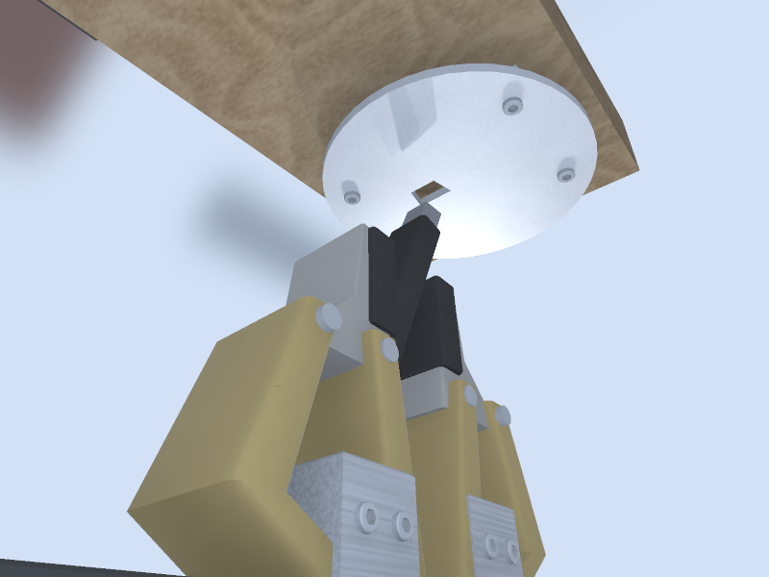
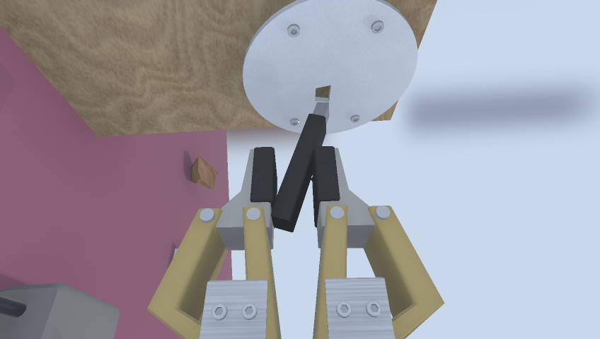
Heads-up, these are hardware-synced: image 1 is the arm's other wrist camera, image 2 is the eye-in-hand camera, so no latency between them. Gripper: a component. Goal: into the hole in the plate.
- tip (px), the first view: (423, 213)
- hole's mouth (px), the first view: (429, 192)
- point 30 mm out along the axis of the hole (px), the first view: (436, 284)
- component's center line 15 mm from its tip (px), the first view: (410, 246)
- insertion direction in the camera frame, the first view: [-0.02, -0.86, 0.50]
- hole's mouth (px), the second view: (322, 94)
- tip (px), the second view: (323, 108)
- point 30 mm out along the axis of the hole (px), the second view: (331, 147)
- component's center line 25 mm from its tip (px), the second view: (307, 153)
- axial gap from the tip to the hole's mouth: 6.2 mm
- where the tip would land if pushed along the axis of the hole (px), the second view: (321, 98)
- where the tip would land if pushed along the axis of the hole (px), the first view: (421, 195)
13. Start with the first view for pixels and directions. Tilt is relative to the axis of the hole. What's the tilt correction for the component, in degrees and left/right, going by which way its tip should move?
15° left
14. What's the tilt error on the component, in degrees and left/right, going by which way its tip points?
15° right
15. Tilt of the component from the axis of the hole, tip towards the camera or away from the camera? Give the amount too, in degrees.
17° away
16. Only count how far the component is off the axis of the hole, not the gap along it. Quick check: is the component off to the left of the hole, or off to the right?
It's off to the left.
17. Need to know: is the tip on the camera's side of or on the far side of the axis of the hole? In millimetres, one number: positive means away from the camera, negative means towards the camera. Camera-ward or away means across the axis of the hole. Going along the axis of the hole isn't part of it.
1.0
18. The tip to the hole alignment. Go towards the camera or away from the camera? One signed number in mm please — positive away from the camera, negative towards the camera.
-1.0
